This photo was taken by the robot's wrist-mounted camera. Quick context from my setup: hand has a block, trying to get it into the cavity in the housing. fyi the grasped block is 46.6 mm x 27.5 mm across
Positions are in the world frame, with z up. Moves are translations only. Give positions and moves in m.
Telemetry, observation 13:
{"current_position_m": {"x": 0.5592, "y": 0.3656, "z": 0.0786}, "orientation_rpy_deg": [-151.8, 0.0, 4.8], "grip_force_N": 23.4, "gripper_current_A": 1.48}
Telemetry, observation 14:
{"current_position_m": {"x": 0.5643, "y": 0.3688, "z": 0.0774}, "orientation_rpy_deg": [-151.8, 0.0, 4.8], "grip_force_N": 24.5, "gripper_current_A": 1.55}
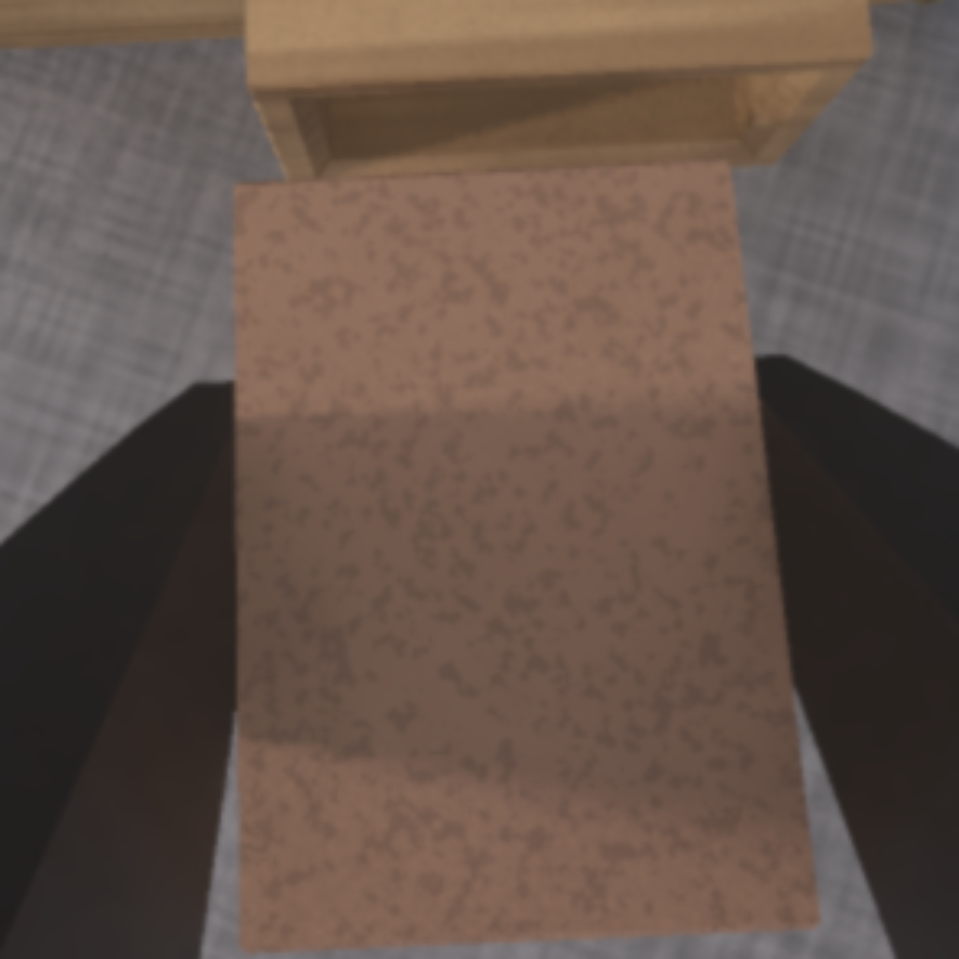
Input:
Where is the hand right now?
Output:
{"x": 0.5643, "y": 0.3688, "z": 0.0774}

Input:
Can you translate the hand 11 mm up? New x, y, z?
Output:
{"x": 0.5643, "y": 0.3688, "z": 0.0884}
